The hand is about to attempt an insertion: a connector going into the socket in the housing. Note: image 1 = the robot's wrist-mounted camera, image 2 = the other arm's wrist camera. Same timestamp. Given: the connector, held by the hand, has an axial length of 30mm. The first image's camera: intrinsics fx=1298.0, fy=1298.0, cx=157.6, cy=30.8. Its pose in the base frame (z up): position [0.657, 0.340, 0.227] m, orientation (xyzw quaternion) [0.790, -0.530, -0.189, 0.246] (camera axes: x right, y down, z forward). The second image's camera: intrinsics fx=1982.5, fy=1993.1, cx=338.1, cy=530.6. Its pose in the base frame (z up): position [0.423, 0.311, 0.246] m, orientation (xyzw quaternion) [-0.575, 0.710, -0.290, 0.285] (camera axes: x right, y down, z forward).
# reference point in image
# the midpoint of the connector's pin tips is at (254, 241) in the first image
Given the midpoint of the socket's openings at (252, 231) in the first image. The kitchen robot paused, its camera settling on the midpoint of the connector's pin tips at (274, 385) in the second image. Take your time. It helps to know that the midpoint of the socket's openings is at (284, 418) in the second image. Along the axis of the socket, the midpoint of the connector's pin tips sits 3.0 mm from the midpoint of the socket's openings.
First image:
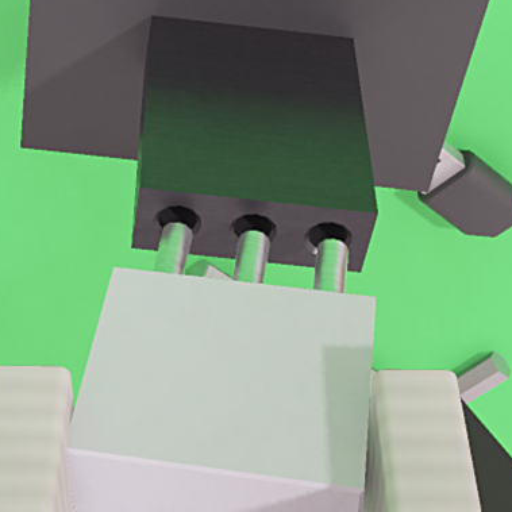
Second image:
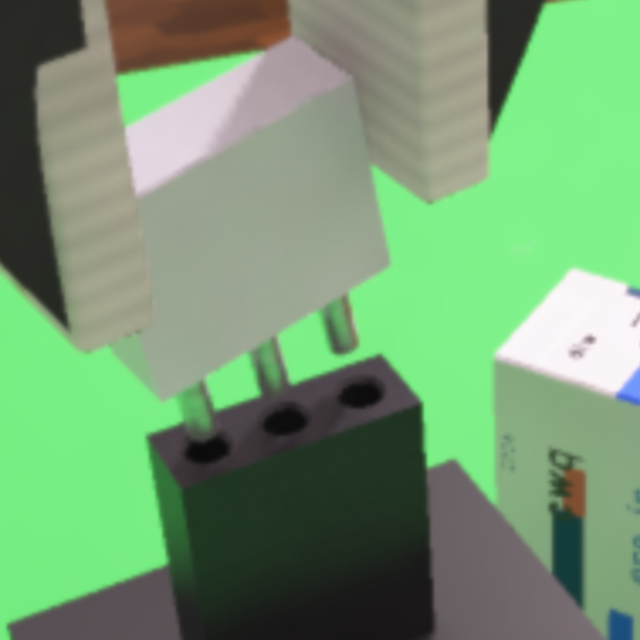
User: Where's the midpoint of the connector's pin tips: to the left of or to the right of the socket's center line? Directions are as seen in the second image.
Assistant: left
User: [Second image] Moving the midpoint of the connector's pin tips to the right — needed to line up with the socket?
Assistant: yes
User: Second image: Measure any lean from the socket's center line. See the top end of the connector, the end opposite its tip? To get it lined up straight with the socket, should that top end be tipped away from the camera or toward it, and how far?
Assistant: Away from the camera, 5 degrees.
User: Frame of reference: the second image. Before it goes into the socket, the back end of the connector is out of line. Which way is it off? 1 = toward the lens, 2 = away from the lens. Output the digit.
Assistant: 1
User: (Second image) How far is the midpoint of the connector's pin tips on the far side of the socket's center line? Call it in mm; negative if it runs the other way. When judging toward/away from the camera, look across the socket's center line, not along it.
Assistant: 1.3
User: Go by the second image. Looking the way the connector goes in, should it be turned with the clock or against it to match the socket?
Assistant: With it
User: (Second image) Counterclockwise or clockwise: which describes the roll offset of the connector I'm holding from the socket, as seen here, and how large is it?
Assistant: Counterclockwise, 8°.
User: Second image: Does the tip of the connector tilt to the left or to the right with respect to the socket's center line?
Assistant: right
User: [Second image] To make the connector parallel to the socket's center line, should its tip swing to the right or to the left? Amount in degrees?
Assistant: 7° left
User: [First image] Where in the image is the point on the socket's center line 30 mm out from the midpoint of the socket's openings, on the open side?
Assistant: (260, 478)
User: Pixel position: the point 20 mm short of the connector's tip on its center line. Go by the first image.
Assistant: (227, 401)
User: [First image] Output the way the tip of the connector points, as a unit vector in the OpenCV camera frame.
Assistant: [0.18, -0.60, 0.78]
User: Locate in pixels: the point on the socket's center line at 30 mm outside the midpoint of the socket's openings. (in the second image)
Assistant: (252, 141)
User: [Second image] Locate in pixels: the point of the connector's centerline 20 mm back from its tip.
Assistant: (227, 219)
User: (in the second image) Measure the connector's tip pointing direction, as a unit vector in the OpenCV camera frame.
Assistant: [0.18, 0.66, 0.73]
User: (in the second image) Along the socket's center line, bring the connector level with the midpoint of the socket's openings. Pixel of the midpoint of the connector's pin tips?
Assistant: (277, 410)
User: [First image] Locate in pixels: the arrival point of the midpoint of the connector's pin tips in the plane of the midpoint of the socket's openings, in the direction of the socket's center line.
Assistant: (253, 221)
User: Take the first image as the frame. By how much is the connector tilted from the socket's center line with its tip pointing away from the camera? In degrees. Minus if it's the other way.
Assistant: -1
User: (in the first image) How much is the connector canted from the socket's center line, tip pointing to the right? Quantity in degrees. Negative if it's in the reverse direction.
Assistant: 8
